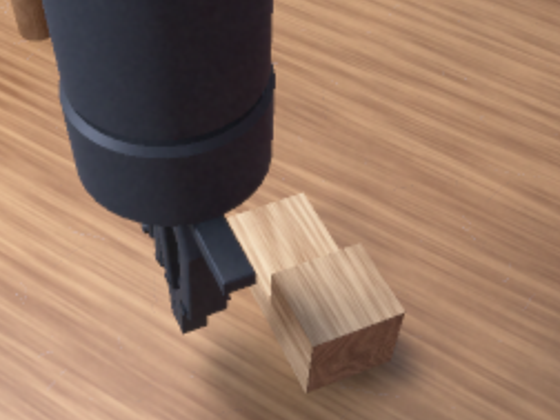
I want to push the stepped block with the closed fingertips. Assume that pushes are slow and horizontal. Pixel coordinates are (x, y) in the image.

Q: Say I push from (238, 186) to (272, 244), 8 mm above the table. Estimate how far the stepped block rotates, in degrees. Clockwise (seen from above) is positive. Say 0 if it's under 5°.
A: 0
